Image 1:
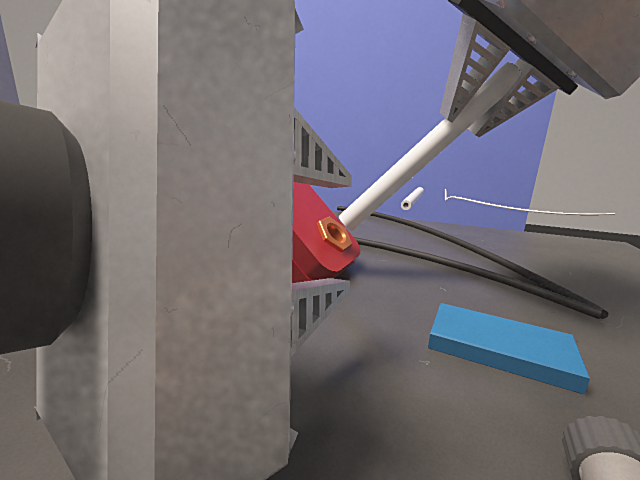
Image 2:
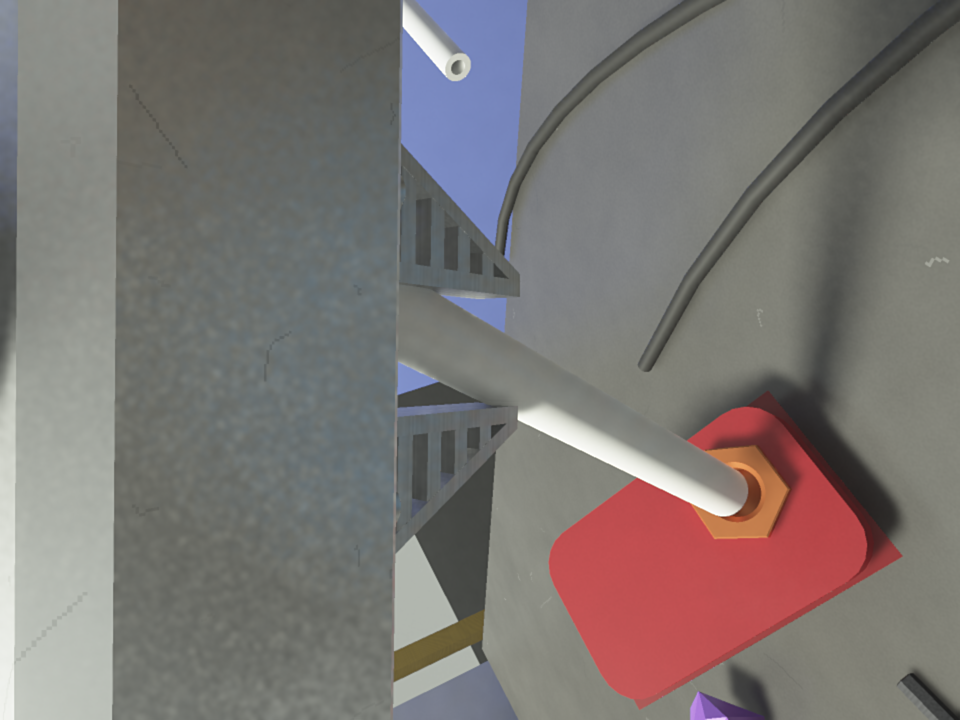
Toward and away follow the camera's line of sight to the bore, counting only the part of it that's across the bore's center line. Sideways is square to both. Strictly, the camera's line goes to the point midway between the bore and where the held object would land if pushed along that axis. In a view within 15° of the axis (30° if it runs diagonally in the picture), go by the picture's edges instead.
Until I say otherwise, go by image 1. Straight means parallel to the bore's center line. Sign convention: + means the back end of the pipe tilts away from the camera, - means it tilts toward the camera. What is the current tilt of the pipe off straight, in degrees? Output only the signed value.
+15.6
